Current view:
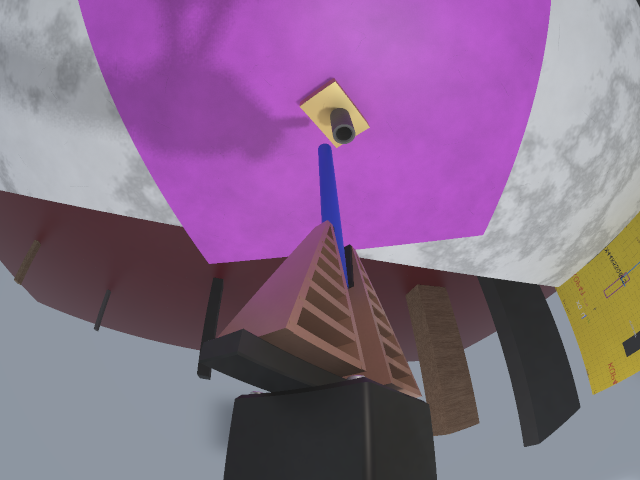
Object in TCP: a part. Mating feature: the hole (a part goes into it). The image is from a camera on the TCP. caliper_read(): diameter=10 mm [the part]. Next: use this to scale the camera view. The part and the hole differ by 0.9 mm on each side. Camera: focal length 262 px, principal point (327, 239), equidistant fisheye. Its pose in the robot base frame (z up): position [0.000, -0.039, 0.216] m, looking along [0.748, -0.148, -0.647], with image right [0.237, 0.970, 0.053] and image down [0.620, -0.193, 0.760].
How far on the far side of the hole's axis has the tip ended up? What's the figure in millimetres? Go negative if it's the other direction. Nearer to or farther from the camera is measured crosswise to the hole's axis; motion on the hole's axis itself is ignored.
+7.1
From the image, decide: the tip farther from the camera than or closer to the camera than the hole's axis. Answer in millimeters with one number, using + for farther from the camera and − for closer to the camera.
+7.1
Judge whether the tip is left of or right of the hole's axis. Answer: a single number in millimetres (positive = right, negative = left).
-15.8
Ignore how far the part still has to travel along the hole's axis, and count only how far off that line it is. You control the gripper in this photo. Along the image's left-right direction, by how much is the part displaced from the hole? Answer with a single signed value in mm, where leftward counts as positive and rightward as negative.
+15.8 mm
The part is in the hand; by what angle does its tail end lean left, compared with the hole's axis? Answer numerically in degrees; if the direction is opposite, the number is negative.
0
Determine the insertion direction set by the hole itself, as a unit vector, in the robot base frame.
[0.00, 0.00, -1.00]
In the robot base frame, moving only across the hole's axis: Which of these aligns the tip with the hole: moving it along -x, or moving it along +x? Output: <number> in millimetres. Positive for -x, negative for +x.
+5.7
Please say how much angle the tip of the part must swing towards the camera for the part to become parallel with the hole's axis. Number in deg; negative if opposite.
0
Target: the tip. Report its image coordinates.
(324, 149)
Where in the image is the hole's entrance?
(344, 134)
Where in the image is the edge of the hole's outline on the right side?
(352, 133)
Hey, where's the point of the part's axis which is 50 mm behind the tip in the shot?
(328, 191)
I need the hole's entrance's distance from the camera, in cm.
19.8 cm
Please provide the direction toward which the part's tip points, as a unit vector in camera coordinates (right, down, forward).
[-0.05, -0.76, 0.65]
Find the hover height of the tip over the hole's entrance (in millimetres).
5.7 mm
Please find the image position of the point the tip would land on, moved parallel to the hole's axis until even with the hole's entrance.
(324, 145)
